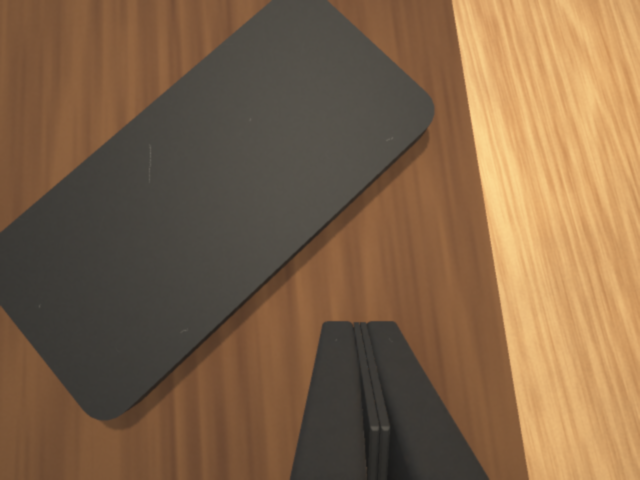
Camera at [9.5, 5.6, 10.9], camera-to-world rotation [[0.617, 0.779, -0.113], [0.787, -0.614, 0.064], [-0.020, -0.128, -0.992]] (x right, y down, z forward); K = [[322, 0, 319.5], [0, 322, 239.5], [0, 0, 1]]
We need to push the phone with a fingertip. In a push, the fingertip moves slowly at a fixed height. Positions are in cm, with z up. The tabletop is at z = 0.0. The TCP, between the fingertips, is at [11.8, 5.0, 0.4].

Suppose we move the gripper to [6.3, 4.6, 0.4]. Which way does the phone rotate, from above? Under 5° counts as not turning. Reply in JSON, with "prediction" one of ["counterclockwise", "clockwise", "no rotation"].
{"prediction": "no rotation"}
